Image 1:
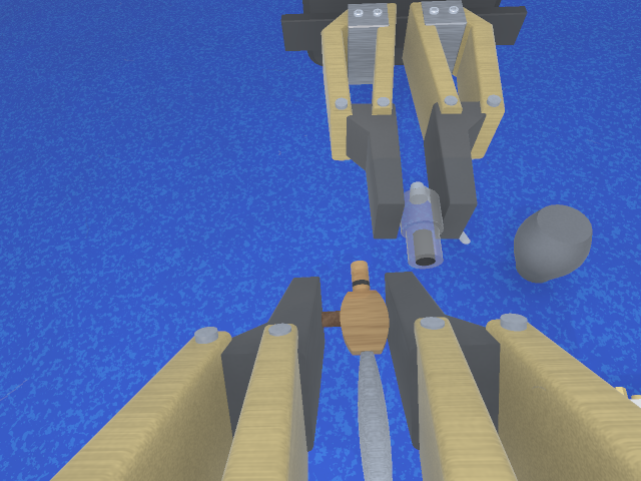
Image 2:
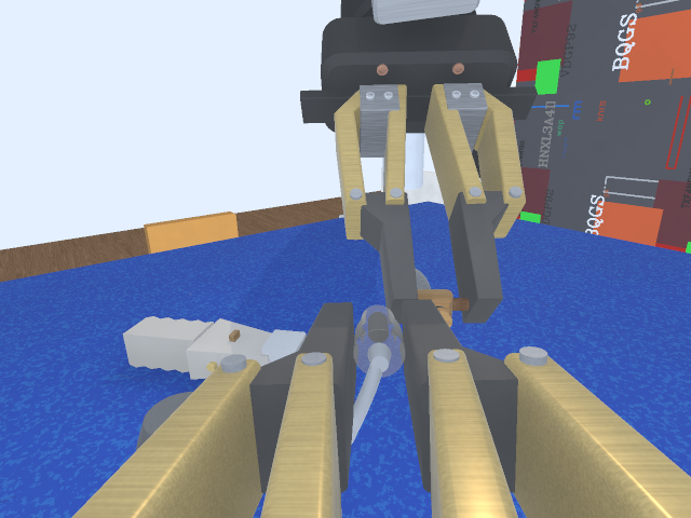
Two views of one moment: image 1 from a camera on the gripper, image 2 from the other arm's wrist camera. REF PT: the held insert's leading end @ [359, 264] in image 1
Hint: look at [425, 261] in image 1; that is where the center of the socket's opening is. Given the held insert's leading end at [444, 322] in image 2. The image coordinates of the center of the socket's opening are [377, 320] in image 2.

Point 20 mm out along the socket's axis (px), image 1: [432, 323]
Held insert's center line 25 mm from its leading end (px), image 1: [366, 341]
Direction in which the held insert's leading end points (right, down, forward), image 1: [-0.03, -0.87, 0.50]
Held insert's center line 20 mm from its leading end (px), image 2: [431, 302]
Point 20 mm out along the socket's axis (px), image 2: [377, 301]
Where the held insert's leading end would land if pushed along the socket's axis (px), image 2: [444, 322]
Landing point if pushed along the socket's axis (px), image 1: [358, 263]

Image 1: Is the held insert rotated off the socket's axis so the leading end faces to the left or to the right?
Left

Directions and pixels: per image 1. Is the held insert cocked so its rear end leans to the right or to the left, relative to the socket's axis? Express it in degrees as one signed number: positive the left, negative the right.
-4
